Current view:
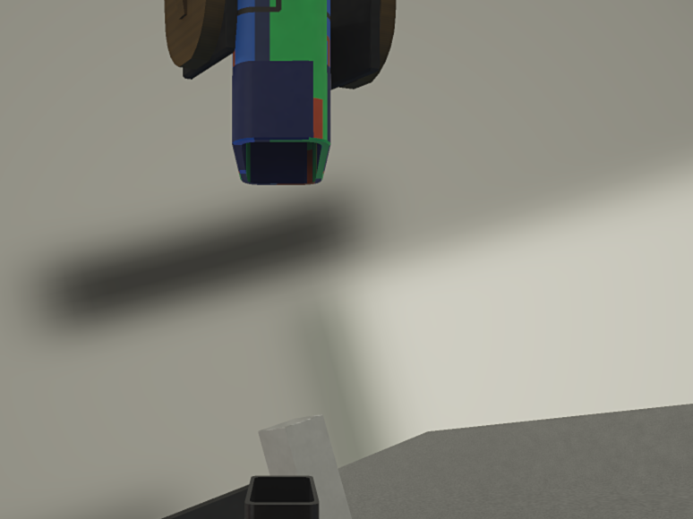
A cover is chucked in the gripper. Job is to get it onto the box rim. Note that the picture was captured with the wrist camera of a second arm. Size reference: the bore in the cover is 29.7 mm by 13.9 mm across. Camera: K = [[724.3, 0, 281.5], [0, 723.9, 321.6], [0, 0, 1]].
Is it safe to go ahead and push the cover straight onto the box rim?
Yes. It's lined up and straight, so slide it straight on.

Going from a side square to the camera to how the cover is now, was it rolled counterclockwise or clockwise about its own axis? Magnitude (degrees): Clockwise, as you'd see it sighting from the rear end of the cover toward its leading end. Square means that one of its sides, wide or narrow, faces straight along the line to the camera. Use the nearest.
0°

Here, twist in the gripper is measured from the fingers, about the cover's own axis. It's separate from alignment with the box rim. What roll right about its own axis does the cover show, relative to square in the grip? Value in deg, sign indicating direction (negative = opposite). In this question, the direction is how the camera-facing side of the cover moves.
-27

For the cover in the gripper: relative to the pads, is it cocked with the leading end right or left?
Left

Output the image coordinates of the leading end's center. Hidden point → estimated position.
[281, 165]

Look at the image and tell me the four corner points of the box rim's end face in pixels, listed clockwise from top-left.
[251, 475], [312, 475], [319, 504], [244, 504]

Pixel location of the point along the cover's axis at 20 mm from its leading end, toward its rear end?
[281, 60]

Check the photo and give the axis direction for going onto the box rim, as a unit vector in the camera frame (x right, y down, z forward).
[0.00, 1.00, -0.04]

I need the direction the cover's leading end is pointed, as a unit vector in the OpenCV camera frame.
[0.00, 1.00, -0.04]

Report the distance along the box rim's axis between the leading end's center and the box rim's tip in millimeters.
60.3 mm

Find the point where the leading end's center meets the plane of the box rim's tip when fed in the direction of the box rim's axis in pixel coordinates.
[281, 488]

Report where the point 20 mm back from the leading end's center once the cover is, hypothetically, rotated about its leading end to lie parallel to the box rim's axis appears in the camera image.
[281, 60]

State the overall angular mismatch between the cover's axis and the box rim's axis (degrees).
0
